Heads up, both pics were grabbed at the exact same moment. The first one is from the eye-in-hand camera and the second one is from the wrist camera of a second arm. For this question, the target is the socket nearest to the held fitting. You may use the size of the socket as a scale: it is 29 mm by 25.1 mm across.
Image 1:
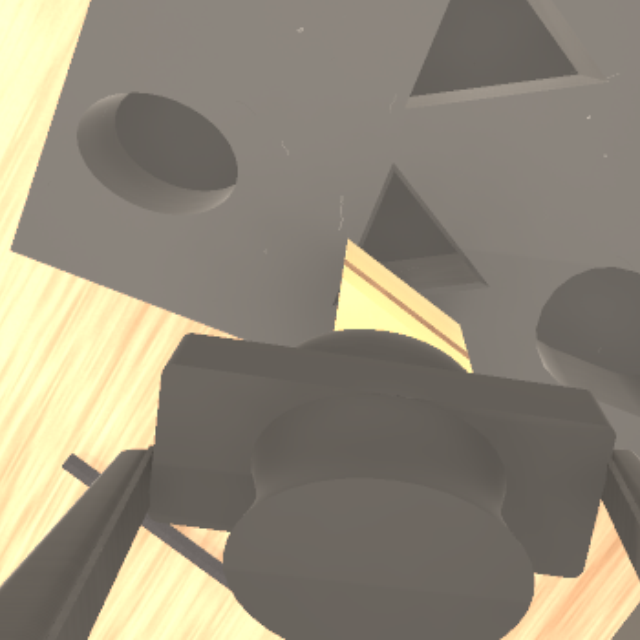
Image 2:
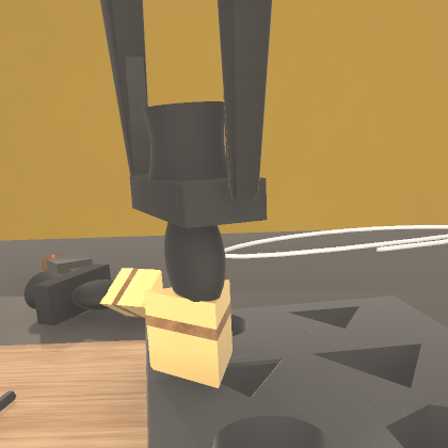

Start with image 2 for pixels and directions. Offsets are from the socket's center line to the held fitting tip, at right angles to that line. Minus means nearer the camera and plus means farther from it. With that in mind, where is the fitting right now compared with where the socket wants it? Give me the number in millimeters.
-0.8 mm
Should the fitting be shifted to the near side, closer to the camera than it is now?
No
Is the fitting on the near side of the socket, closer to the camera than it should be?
Yes
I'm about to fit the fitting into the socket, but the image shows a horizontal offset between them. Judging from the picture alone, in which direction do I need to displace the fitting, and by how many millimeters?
Right, 12.6 mm.
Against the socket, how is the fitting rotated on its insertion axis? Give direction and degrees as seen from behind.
Anticlockwise 14°
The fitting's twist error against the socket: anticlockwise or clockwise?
The twist error is anticlockwise.
